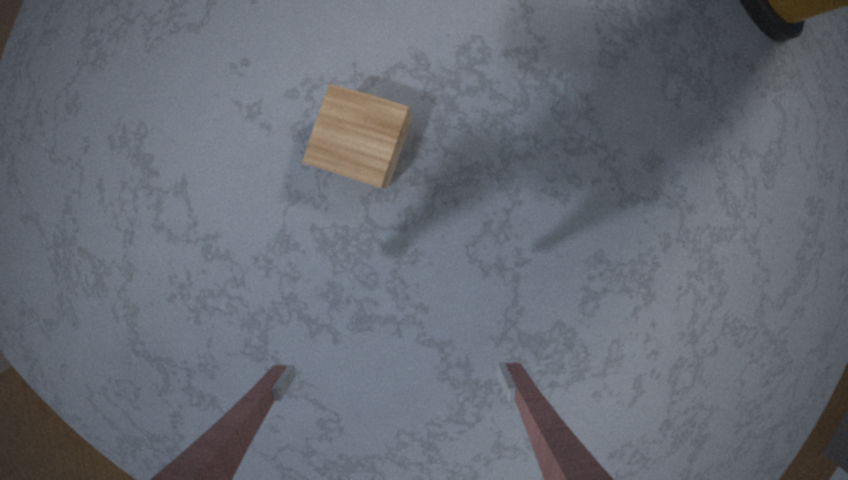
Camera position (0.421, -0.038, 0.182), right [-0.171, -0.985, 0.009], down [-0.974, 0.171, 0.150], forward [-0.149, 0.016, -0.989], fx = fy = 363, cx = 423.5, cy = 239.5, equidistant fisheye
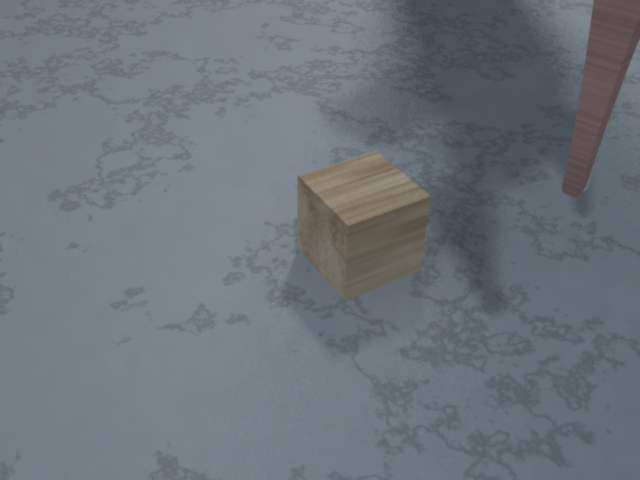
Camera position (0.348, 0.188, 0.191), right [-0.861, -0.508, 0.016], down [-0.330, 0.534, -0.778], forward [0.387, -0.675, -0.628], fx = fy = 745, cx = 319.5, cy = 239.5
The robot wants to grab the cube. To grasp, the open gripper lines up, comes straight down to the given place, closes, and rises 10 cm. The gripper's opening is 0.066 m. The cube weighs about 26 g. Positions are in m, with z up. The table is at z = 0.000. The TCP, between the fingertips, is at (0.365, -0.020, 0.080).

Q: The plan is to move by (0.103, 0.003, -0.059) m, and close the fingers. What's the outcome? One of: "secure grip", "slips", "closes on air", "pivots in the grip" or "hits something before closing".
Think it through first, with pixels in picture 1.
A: Open fingertips: (287, 100) and (428, 90)
Their height above the table: 0.021 m
Way in: clear.
The fingers overlap it by 0.015 m from their tips.
They meet a corner or a slope.
That's too steep for friction to hold.
Answer: slips

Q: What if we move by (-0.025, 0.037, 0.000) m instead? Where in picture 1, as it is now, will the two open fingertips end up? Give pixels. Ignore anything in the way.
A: (233, 430) and (400, 443)

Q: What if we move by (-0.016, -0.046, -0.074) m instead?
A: (432, 317) and (554, 310)

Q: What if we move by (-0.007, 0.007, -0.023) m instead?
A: (303, 358) and (470, 357)
